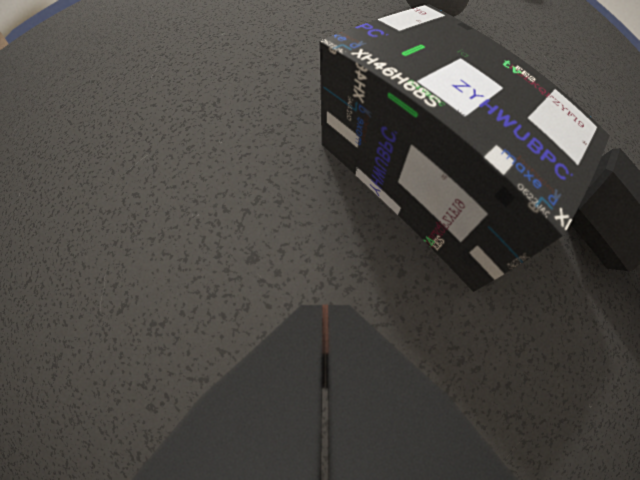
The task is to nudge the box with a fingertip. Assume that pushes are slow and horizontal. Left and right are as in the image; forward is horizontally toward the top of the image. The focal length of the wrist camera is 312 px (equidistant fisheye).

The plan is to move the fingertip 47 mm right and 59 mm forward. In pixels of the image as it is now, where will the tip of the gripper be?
(441, 164)

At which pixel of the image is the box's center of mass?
(459, 133)

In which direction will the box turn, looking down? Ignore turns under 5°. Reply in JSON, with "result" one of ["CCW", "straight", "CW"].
{"result": "straight"}
